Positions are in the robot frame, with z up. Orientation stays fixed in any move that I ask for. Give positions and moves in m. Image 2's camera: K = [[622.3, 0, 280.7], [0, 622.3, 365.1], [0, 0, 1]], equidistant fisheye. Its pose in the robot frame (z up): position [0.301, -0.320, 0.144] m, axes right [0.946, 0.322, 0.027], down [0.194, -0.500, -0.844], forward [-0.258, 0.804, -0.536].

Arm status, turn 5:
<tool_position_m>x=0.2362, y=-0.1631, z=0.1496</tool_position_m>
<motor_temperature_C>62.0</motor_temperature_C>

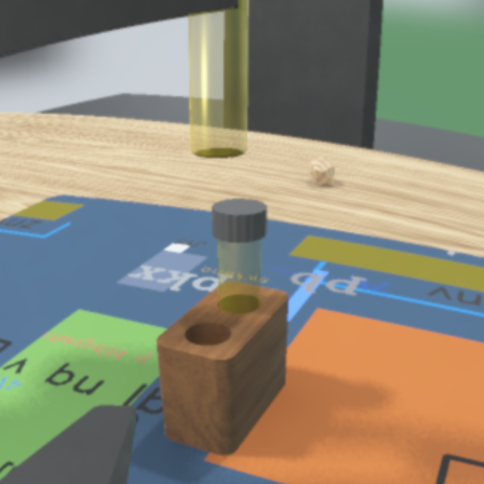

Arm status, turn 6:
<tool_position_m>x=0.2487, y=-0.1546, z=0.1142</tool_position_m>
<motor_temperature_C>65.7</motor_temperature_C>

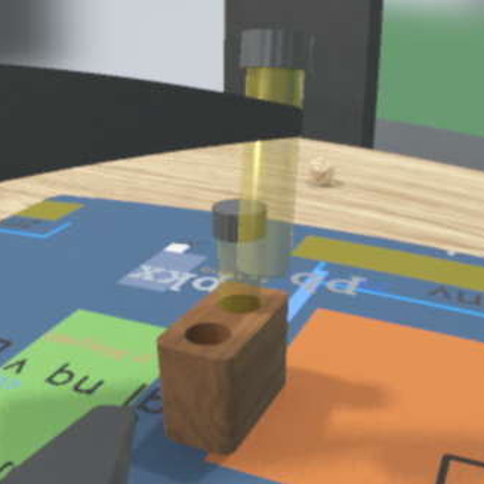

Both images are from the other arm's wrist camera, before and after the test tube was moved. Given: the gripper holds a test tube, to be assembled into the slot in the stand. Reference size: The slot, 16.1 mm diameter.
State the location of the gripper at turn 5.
x=0.2362, y=-0.1631, z=0.1496
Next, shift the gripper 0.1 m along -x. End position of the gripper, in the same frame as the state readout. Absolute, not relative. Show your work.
Now at x=0.2487, y=-0.1546, z=0.1142
Move by x=-0.1000, y=0.0000, z=0.0000
x: 0.2487 - 0.1000 = 0.1487
y: -0.1546 + 0.0000 = -0.1546
z: 0.1142 + 0.0000 = 0.1142
Answer: x=0.1487, y=-0.1546, z=0.1142
